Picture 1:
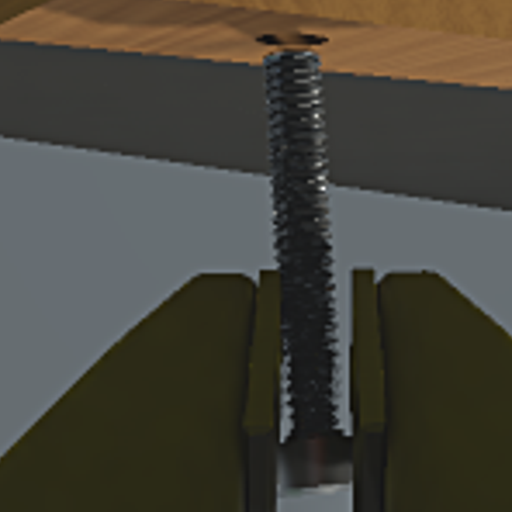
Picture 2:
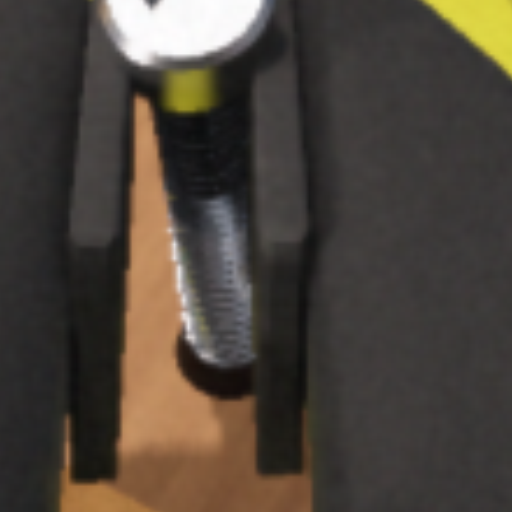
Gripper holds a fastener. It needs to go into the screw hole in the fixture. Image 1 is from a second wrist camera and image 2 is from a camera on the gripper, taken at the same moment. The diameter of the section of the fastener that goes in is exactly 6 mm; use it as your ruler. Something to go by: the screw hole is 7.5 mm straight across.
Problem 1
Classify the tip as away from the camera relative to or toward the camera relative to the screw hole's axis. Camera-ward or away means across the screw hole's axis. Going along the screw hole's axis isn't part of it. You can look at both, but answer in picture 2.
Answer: Away
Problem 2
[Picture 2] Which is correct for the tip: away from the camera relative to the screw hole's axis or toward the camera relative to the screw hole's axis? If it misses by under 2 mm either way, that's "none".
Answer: none
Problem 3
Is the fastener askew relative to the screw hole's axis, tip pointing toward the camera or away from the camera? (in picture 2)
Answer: Away
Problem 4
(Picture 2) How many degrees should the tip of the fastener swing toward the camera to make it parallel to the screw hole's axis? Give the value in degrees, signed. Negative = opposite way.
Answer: +7
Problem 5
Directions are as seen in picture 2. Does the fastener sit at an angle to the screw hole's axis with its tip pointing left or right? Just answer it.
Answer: Right
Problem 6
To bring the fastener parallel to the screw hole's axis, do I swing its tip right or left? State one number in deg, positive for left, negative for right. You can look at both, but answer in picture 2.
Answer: +4
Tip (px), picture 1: [291, 55]
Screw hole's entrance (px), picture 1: [291, 40]
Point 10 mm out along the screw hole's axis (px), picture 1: [290, 138]
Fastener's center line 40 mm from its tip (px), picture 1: [316, 466]
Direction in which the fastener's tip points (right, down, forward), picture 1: [-0.10, -0.95, 0.30]
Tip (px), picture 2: [232, 325]
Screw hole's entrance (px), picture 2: [231, 347]
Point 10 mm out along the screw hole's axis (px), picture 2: [234, 265]
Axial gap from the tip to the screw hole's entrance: 1.5 mm
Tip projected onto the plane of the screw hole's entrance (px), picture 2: [231, 337]
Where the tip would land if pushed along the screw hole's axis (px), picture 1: [291, 41]
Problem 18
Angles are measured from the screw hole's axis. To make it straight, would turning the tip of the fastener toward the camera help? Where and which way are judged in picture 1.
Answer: Yes
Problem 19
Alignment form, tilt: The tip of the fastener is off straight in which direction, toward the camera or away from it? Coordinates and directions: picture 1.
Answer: The tip is off straight by 7° away from the camera.
